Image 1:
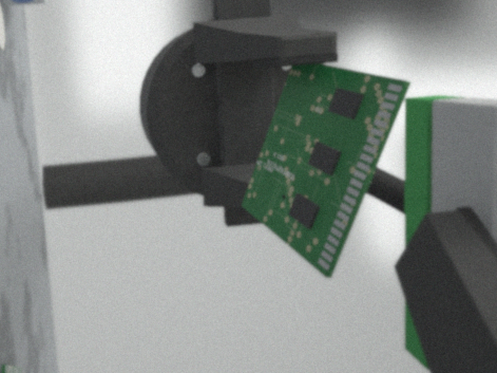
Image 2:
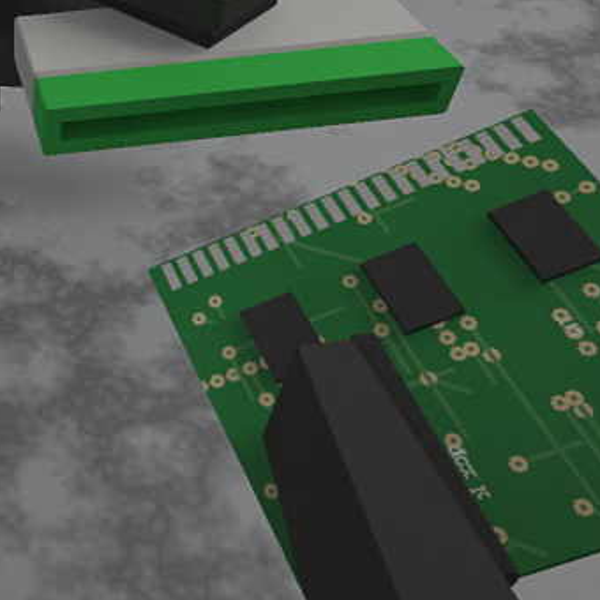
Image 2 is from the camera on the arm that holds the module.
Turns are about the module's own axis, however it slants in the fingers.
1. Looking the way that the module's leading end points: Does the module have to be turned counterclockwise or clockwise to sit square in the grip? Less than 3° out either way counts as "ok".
clockwise
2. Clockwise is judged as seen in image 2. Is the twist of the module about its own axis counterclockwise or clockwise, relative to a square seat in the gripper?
counterclockwise
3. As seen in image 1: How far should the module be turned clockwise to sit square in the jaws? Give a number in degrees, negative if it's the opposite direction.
-20
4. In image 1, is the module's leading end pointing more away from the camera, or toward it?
toward
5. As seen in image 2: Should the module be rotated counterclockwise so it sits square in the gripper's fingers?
no
